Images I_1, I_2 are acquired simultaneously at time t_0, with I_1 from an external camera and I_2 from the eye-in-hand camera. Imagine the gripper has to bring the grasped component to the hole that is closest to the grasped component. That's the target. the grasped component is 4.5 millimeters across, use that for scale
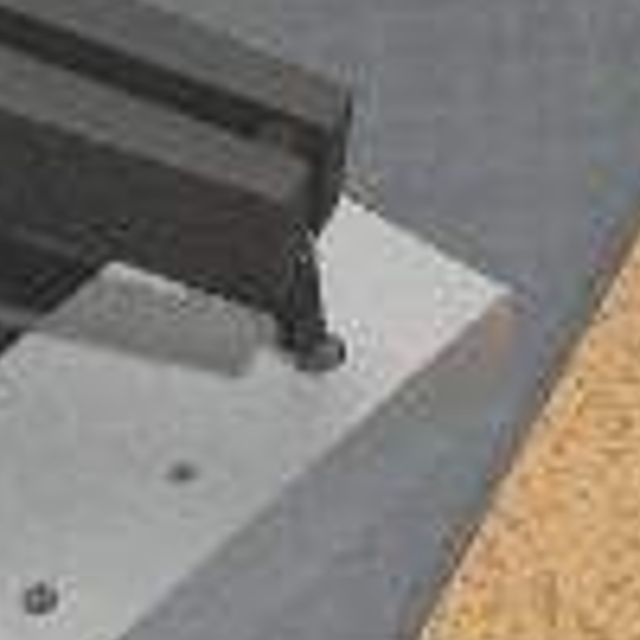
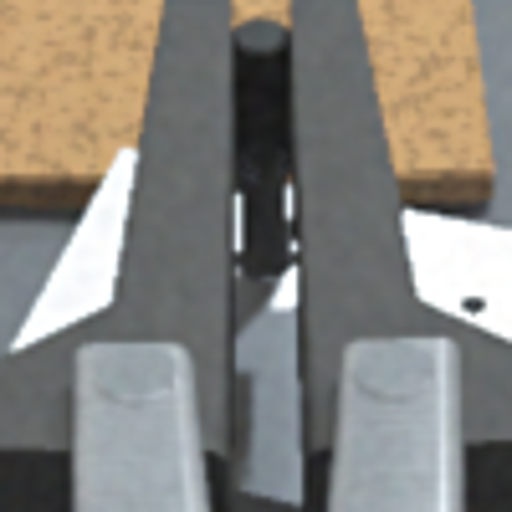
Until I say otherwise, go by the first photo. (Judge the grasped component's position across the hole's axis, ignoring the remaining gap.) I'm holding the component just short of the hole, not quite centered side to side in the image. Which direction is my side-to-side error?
Leftward.
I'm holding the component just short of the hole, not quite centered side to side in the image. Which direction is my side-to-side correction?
Rightward.
